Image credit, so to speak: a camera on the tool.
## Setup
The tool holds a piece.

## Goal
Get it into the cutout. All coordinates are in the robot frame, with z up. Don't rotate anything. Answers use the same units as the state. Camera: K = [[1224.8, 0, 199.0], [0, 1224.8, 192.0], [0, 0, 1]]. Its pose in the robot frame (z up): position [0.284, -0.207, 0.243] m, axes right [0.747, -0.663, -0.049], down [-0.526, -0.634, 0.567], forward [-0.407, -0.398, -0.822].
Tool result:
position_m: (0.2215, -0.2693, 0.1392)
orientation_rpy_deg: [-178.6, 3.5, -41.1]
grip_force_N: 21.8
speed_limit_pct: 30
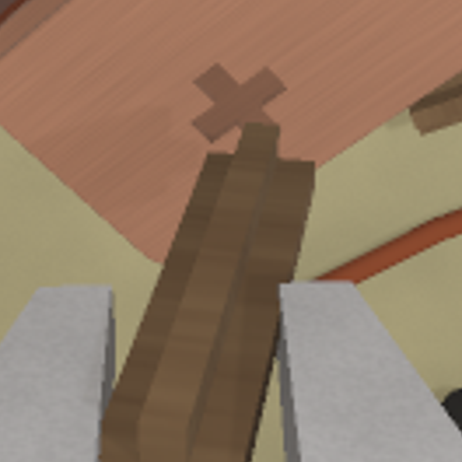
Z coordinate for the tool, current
0.1392 m
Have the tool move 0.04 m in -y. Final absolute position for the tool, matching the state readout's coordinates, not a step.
(0.2215, -0.3093, 0.1392)
